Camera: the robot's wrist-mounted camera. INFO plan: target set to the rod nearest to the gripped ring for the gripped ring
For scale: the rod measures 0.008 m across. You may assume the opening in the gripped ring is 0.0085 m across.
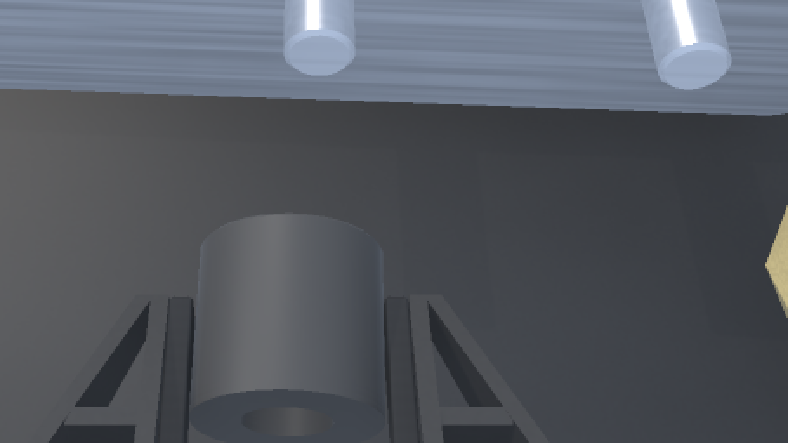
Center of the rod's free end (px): x=319, y=56
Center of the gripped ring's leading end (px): x=291, y=253
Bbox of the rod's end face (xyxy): [288, 36, 350, 75]
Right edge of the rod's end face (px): x=350, y=56
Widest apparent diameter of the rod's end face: 61 px
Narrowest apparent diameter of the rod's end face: 40 px
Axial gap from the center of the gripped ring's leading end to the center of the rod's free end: 25.9 mm
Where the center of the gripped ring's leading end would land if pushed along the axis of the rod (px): x=293, y=52
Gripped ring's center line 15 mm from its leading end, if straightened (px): x=289, y=396
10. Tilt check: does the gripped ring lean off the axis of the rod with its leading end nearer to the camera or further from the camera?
Nearer
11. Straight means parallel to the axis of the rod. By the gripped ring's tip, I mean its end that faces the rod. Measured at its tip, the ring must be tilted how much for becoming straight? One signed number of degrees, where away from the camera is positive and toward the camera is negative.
+6°
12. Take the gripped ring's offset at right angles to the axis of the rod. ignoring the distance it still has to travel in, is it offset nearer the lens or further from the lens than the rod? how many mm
nearer the lens, 0.7 mm
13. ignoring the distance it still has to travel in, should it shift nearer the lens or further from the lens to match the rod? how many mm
further from the lens, 0.7 mm
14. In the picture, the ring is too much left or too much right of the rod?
Too much left
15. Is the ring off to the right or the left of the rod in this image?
The left
